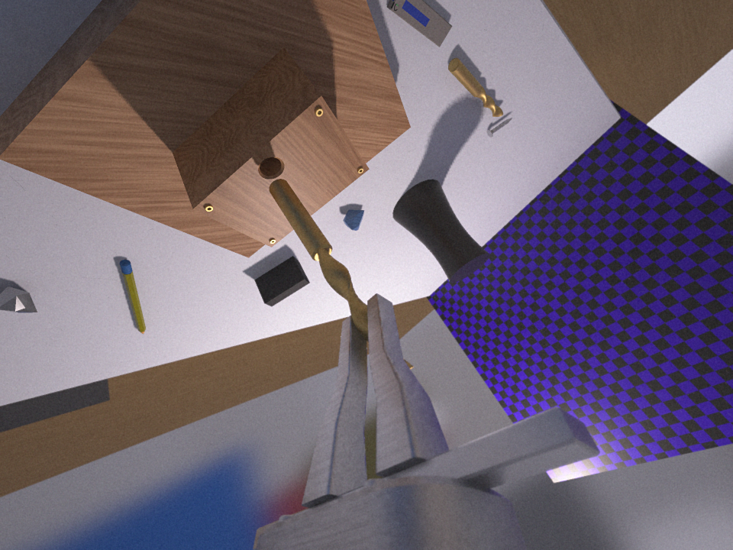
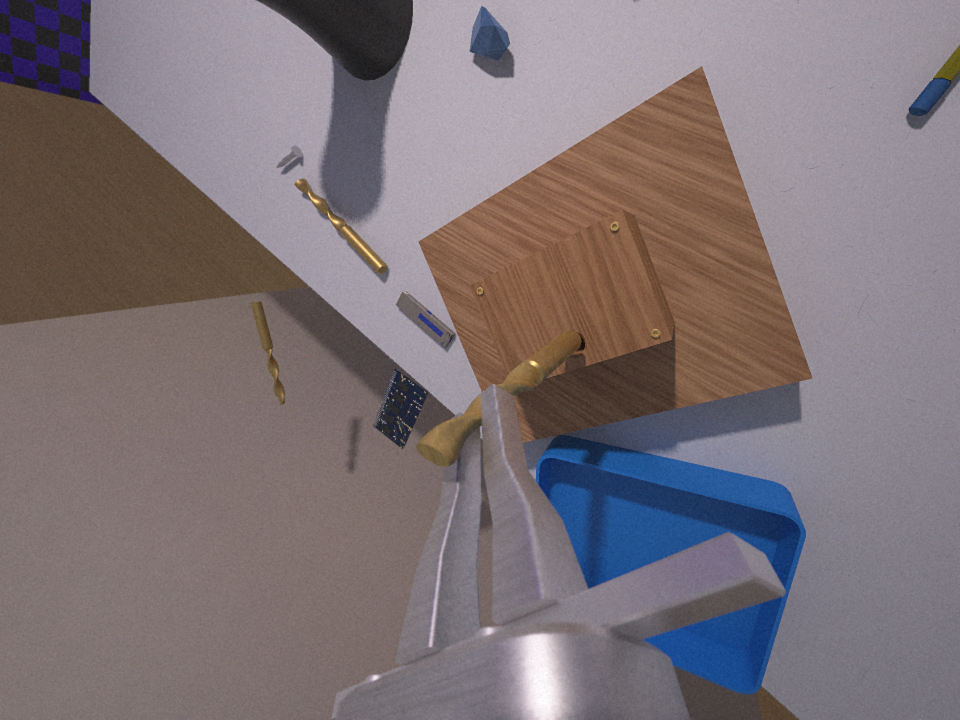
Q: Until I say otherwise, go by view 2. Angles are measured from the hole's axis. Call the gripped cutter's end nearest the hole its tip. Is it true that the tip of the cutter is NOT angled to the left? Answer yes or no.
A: yes

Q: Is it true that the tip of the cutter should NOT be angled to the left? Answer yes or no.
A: no

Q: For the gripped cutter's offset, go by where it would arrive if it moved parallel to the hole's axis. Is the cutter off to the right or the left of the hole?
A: It's off to the right.

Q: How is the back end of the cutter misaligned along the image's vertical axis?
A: Tilted down

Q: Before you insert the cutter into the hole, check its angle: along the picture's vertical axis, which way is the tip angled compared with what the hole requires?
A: Up

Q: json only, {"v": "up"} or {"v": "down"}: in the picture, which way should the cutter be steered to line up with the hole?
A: {"v": "down"}

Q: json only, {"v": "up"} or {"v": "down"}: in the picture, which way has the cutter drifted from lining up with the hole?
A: {"v": "up"}
